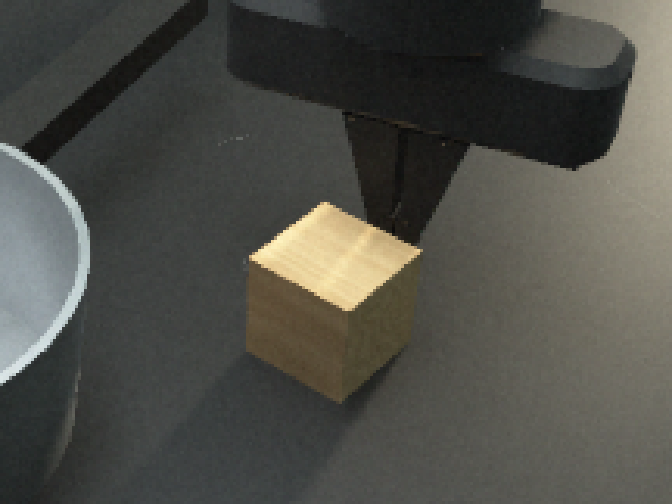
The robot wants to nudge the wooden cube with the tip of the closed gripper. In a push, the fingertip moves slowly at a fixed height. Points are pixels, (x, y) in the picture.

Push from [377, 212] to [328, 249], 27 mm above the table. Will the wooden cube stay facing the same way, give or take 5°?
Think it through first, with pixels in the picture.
In the picture, it goes mostly left.
The center of mass is at [331, 301]. Projected to the push's height, it's at [332, 287].
The push's line passes above the center of mass.
Pushing left, above the center of mass, turns it counterclockwise.
Answer: No
